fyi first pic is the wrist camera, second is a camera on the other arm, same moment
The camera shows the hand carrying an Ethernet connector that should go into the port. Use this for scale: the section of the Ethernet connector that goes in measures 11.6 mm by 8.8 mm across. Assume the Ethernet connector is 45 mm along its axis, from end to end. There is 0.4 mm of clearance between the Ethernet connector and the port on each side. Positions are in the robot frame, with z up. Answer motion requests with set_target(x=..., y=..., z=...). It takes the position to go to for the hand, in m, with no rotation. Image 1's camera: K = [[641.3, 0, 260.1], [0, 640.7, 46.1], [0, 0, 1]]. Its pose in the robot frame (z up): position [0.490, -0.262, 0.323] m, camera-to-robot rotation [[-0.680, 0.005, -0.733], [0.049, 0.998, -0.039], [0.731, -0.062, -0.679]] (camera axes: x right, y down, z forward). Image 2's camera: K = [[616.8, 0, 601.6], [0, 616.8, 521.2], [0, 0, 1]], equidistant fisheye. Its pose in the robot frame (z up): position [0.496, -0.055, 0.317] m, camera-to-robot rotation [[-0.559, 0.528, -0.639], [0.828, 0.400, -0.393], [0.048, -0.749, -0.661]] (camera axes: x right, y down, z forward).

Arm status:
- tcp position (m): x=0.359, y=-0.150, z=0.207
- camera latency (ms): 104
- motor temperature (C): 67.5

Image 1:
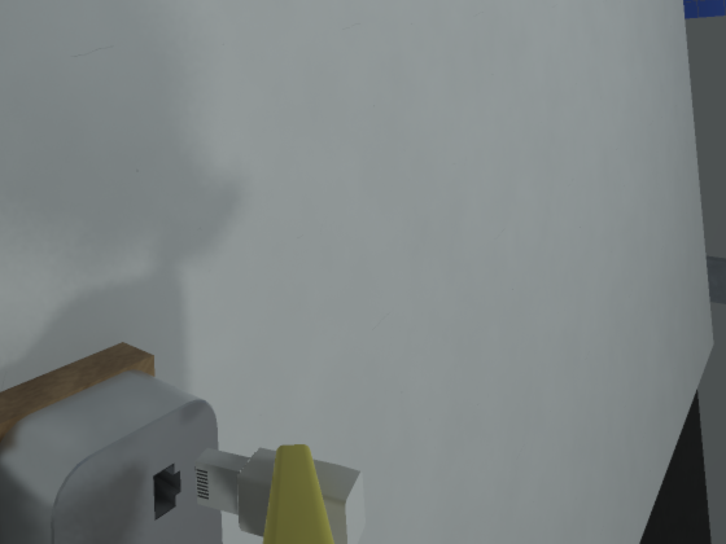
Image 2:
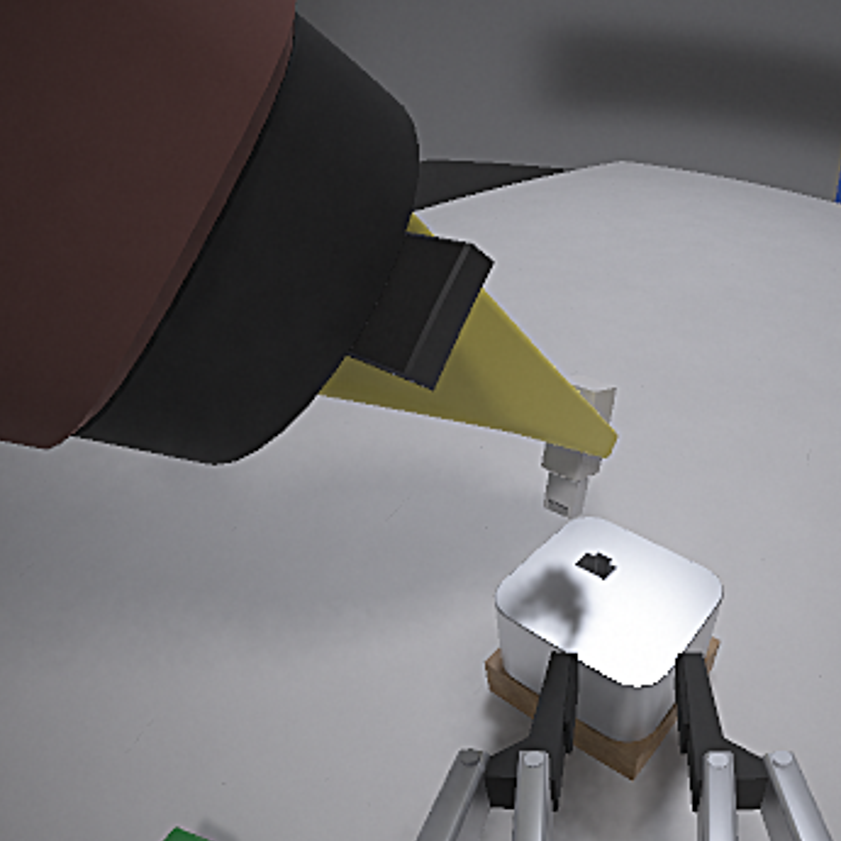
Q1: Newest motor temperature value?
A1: 67.5 C
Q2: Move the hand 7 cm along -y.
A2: set_target(x=0.359, y=-0.220, z=0.207)
